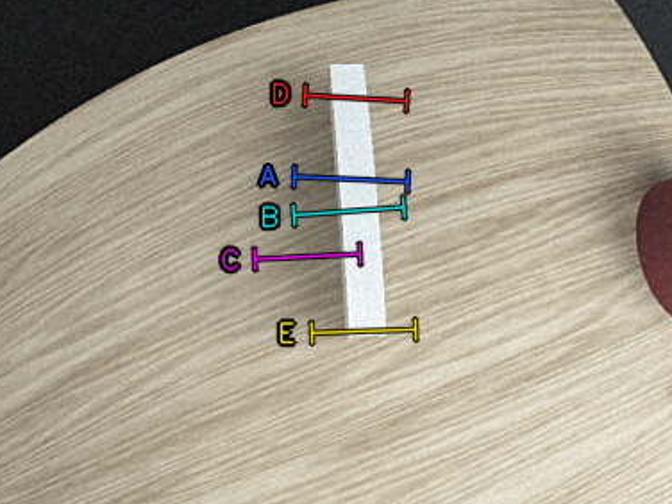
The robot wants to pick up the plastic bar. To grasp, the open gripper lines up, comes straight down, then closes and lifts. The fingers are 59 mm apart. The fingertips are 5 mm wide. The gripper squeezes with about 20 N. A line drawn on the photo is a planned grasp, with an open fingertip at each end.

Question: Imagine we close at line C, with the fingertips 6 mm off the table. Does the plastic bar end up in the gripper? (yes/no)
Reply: no
